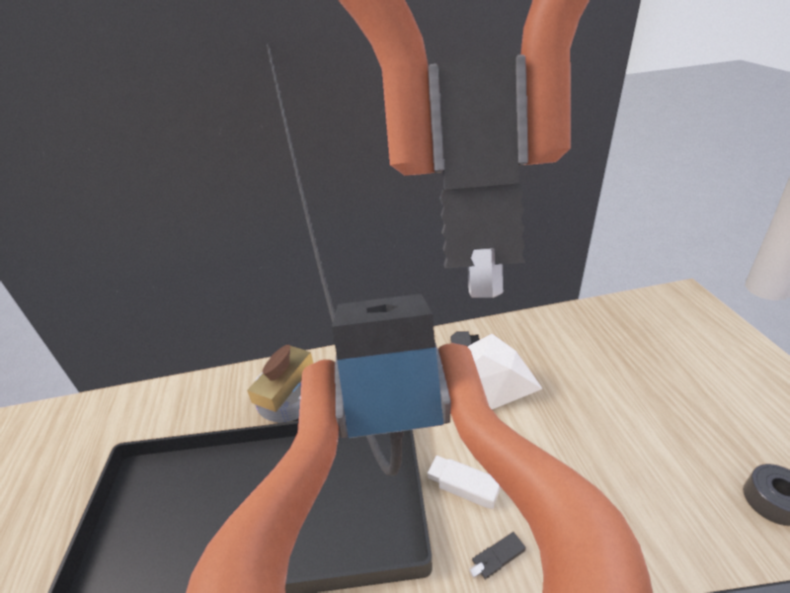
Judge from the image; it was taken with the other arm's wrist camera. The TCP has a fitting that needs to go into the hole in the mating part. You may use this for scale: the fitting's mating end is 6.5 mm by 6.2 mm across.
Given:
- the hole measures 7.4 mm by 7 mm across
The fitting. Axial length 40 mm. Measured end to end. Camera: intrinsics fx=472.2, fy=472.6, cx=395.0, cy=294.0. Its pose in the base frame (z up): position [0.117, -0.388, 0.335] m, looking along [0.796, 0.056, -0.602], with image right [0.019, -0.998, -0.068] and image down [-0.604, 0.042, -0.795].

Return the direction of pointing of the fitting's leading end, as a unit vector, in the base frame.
[-0.41, -0.03, -0.91]
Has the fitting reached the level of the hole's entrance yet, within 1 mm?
no
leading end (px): [484, 294]
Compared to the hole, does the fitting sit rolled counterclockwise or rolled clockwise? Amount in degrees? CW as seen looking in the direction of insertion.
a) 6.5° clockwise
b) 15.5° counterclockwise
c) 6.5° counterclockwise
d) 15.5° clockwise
a
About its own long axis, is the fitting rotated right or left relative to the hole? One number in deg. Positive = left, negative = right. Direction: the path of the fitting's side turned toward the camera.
+6.5
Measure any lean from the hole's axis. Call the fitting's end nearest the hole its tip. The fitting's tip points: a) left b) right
a
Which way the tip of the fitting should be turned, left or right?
It should be turned to the right.
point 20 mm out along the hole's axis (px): [369, 214]
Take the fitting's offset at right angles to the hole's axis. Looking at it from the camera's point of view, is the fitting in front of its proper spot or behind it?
front
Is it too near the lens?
Yes
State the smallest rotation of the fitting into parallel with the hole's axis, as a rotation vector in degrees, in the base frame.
[-2, 0, 1]
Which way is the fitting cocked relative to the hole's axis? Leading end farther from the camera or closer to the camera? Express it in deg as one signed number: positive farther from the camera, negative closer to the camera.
+0.3
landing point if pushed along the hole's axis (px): [486, 310]
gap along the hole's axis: 3.3 mm
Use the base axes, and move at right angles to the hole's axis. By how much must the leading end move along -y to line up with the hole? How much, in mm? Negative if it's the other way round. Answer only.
-21.0
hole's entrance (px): [380, 308]
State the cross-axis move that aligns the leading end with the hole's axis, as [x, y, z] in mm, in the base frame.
[8.7, 21.0, -5.4]
